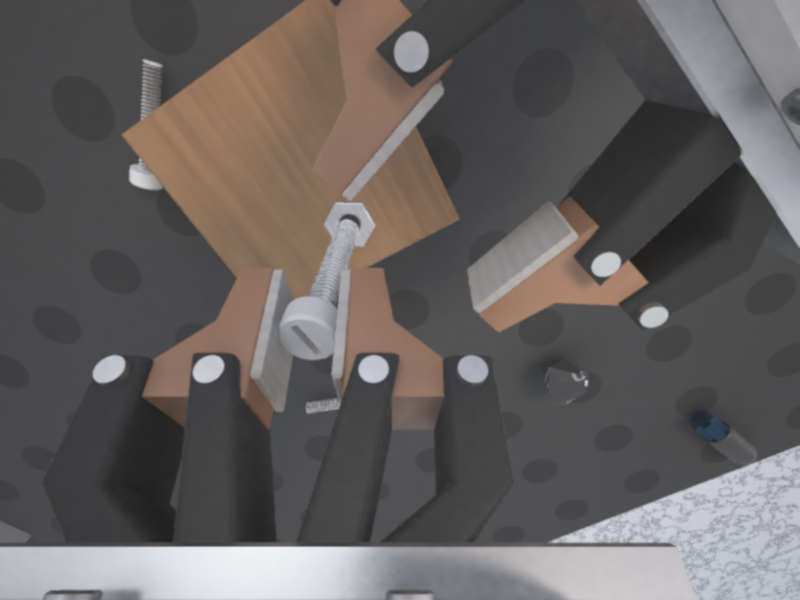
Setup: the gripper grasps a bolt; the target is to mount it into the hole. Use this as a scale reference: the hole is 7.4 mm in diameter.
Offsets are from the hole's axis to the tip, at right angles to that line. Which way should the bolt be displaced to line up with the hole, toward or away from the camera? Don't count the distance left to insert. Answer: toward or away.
away

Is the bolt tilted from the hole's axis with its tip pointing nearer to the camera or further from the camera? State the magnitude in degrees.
Nearer, 11 degrees

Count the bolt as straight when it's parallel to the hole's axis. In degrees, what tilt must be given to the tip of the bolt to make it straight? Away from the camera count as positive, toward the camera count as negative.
+11°

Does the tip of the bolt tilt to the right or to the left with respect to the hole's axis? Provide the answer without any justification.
Right

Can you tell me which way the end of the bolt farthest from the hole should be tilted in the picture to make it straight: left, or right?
Right

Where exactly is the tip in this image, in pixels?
(348, 229)

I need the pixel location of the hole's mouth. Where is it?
(349, 225)

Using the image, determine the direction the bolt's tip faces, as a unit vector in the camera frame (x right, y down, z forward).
[0.09, -0.62, 0.78]

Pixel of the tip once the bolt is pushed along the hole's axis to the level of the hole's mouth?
(354, 208)
